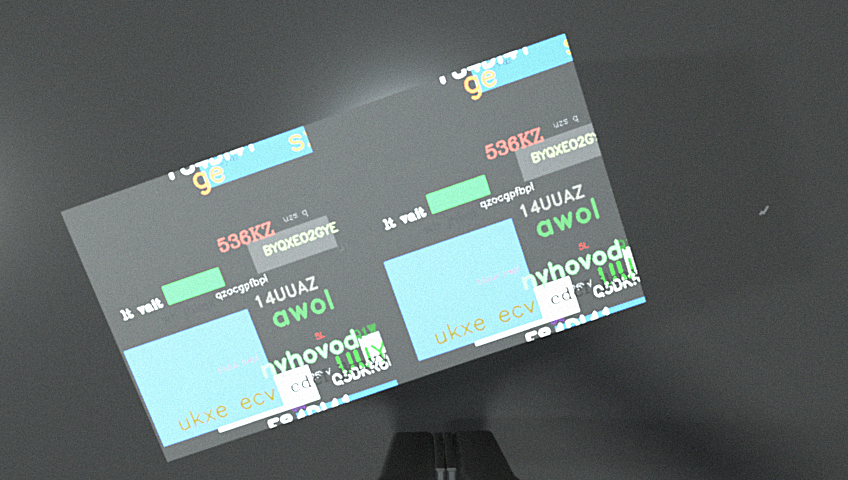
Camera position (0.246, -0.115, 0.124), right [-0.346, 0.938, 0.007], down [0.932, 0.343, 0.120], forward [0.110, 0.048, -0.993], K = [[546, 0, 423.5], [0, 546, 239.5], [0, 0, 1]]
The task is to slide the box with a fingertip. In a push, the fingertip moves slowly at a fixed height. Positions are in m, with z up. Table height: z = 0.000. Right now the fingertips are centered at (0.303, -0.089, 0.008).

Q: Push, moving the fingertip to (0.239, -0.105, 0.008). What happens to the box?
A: It slides, and turns counterclockwise by about 35° (seen from above).

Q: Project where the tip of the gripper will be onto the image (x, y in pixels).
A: (479, 160)

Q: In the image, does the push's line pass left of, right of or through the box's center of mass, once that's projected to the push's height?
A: Right of it
